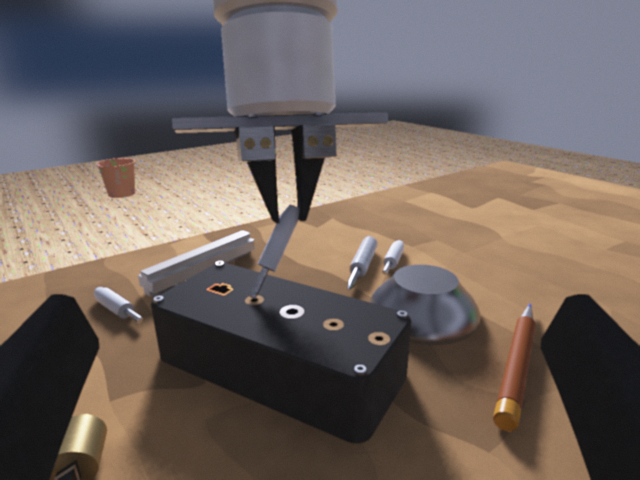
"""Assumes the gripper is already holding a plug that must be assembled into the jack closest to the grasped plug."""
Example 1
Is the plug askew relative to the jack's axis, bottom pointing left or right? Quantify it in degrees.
Left, 29°
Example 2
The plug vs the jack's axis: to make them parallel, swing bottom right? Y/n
Yes
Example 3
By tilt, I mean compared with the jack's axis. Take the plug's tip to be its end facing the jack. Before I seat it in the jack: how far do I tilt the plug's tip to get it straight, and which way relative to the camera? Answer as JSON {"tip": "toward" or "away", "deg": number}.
{"tip": "away", "deg": 32}
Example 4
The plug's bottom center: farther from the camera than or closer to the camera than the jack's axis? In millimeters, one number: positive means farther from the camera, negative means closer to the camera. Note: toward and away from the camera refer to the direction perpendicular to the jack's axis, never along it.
0.5
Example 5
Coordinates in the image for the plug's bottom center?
x=252, y=298
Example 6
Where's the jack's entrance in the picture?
x=254, y=300
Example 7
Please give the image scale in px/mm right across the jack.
1.9
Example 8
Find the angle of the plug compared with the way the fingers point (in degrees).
34°
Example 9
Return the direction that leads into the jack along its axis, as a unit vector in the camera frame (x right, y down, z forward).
[0.01, 0.92, 0.39]
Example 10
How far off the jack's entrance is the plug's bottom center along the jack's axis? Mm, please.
1.0 mm
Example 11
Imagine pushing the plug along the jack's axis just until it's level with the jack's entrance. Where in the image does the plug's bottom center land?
x=252, y=299
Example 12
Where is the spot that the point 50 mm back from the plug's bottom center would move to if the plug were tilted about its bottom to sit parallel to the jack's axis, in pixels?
x=245, y=210
